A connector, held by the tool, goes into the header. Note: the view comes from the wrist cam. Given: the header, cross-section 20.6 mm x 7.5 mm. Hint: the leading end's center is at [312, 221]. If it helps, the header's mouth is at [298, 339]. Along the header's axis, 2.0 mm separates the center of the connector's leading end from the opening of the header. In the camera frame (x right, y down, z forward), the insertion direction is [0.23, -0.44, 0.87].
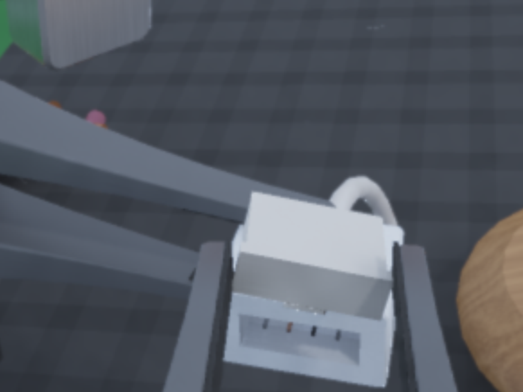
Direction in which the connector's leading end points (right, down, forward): [0.05, -0.41, 0.91]

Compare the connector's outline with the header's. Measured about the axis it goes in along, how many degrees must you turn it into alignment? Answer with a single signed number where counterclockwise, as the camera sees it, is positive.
+13 degrees

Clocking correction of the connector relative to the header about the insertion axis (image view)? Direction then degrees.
CCW 13 deg

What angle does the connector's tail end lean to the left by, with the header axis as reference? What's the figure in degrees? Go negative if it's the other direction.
-10

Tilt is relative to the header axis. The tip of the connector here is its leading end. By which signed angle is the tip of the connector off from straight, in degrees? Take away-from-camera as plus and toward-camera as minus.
+4°

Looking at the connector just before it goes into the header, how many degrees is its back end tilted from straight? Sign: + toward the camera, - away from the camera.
+4°

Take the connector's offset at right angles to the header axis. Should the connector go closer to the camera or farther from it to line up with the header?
Farther

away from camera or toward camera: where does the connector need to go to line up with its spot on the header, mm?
away from camera, 27 mm

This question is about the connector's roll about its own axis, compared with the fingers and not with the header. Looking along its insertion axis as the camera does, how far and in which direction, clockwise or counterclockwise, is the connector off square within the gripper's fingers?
It's 13° clockwise off square in the fingers.

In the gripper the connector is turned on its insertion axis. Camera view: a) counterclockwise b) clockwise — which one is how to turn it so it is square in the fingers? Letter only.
a

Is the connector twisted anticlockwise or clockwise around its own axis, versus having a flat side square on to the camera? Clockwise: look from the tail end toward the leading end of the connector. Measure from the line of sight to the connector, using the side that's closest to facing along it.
Clockwise
